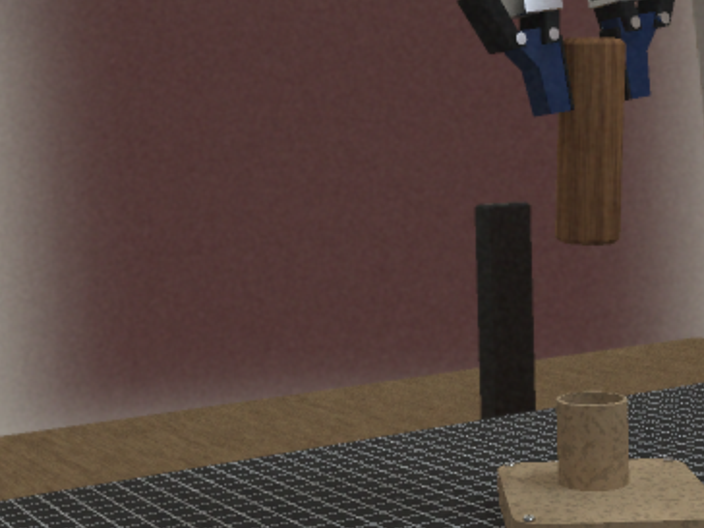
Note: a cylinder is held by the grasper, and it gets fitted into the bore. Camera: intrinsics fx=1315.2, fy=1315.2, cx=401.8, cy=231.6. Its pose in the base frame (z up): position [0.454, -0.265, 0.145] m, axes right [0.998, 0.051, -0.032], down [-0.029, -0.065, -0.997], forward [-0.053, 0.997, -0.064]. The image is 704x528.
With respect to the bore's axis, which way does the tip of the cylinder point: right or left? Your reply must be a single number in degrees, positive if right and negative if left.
-3

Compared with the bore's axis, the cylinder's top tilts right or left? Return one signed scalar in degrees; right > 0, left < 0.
3

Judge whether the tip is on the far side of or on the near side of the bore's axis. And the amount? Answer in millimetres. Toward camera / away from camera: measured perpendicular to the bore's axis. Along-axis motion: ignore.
Can't tell exactly from this view: somewhere between 13 mm to the near side and 3 mm to the far side. A closer look or another angle would help.

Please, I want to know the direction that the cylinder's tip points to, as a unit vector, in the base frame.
[-0.04, 0.06, -1.00]

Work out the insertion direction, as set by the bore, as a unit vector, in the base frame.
[0.00, 0.00, -1.00]

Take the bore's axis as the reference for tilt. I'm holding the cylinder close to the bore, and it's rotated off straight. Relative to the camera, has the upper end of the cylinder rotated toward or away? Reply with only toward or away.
toward

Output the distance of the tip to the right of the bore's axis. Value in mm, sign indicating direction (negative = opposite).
0

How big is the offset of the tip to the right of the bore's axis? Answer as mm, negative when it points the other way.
0
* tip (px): (587, 241)
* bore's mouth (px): (591, 398)
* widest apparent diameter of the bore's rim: 65 px
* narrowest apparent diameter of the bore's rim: 12 px
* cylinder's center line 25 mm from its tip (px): (589, 176)
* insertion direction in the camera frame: [0.03, 1.00, 0.06]
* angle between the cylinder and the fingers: 11°
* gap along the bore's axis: 61 mm
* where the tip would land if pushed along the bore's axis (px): (591, 400)
